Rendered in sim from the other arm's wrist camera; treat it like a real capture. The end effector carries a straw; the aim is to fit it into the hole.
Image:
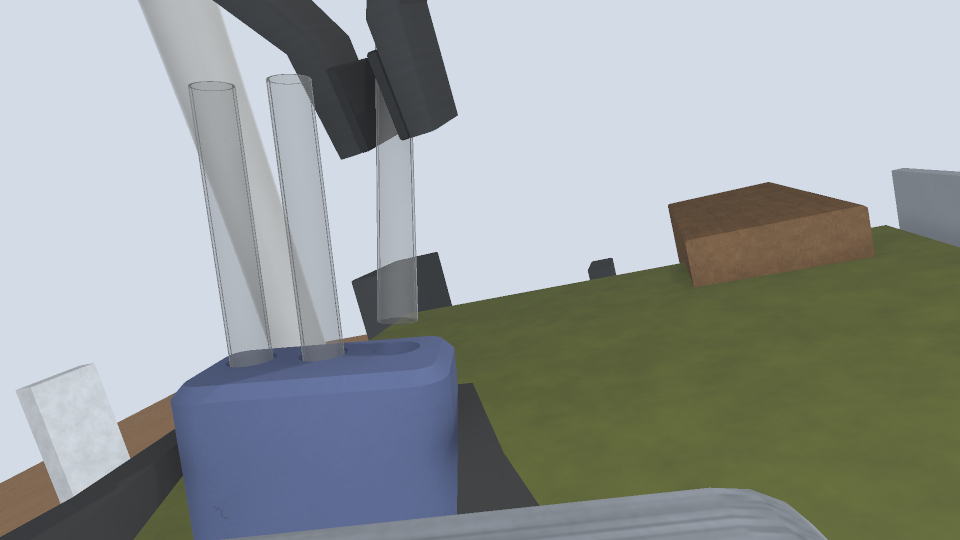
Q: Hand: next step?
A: Tilt the straw's tail end 5° to the left and 21° toward the viewer, pivoting on its tip. Shift the straw 1.0 mm to the left and 1.4 mm toward the viewer. Then push it straight in.

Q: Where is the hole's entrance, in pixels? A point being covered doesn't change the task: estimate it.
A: [396, 348]

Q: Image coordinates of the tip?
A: [398, 320]

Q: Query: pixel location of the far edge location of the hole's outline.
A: [395, 342]

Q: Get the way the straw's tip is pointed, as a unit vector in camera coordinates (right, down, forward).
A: [0.06, 0.97, -0.25]

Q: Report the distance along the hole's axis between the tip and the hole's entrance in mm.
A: 5.5 mm

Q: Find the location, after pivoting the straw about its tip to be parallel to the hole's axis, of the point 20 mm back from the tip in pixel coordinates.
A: [388, 227]
